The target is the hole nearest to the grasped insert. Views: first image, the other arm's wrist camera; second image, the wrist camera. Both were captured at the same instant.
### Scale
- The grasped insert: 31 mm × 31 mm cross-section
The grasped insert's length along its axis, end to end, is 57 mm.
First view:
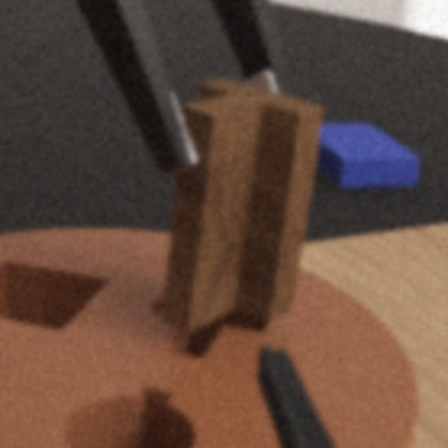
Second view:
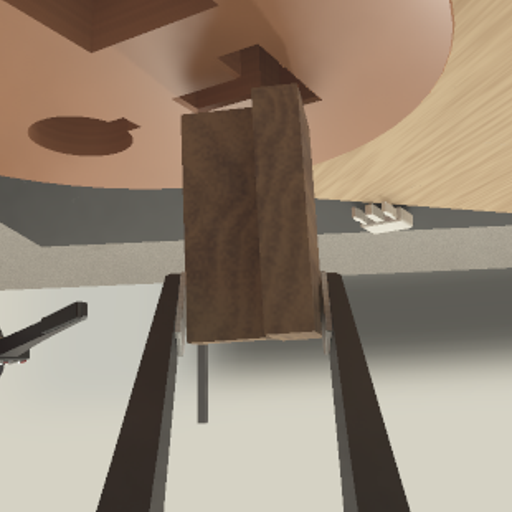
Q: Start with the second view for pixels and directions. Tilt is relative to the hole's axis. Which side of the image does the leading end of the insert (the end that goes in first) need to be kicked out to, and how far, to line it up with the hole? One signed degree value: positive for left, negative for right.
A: -2°

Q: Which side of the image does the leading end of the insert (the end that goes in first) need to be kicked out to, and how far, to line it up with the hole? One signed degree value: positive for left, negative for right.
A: -2°

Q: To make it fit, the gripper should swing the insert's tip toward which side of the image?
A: Right

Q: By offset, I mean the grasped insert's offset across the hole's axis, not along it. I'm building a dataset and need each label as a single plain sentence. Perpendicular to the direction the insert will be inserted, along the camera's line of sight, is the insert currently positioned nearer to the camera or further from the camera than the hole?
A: It is positioned further from the camera.

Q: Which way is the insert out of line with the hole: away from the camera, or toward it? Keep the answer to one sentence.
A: It is out of line away from the camera.

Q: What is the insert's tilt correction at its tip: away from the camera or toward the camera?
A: The tip needs 3° away from the camera.

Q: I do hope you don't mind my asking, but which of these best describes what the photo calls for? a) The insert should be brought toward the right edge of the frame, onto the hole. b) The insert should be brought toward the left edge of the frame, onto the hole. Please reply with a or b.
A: b

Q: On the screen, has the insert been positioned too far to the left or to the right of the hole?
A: It has been positioned too far to the right.

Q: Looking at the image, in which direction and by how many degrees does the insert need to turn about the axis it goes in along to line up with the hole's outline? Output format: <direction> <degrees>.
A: counterclockwise 21

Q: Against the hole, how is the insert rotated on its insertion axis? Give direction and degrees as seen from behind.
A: Clockwise 21°
